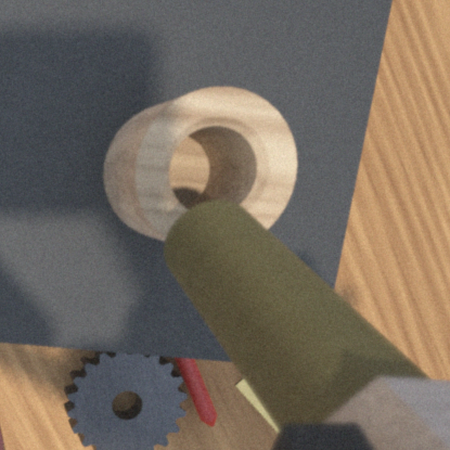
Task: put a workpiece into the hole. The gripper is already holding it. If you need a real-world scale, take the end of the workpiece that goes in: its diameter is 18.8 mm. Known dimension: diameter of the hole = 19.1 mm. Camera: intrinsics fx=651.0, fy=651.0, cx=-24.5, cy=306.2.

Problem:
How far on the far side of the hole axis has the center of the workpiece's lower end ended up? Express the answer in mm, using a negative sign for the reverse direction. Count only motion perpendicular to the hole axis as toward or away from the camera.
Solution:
-2.4
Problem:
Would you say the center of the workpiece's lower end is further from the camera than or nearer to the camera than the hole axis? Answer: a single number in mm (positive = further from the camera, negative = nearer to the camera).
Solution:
-2.4
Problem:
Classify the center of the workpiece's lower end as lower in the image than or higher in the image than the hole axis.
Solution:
Lower
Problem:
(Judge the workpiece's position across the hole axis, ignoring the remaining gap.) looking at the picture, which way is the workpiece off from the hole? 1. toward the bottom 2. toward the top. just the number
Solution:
1
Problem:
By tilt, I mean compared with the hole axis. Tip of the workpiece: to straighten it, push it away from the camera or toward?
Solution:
Away
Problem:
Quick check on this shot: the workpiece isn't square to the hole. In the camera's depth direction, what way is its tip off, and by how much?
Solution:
Toward the camera, 5°
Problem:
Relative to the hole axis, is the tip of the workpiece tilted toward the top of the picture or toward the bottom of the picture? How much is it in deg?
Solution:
Up, 19°
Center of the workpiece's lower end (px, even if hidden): [206, 239]
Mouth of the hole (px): [216, 171]
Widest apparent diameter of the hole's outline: 93 px
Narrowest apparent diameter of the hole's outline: 86 px
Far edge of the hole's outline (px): [259, 176]
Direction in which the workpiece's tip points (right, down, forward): [-0.05, -0.50, 0.86]
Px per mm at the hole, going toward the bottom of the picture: 4.8
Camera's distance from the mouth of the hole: 15.1 cm
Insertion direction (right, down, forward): [-0.02, -0.20, 0.98]
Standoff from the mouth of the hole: 7.8 mm
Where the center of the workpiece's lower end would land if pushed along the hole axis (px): [193, 236]
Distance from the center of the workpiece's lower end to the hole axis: 14.4 mm
